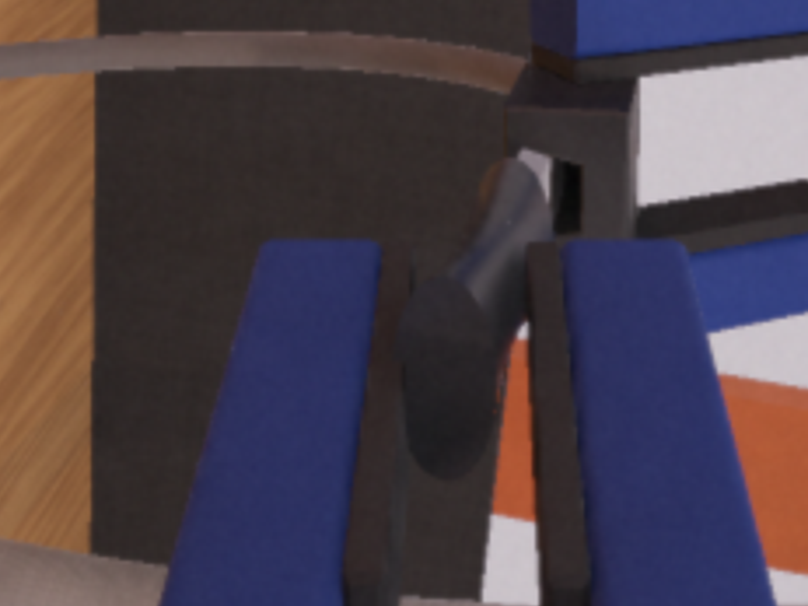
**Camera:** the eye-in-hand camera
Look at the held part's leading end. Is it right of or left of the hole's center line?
left
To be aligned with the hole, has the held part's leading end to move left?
no
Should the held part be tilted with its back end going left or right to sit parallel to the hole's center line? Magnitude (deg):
right, 2°
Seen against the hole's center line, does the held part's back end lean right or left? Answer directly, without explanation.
left
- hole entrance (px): (565, 198)
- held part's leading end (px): (536, 188)
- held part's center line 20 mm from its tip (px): (499, 266)
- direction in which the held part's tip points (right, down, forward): [0.24, -0.17, 0.96]
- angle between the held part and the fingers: 14°
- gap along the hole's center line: 1.3 mm
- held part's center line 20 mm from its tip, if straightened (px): (508, 268)
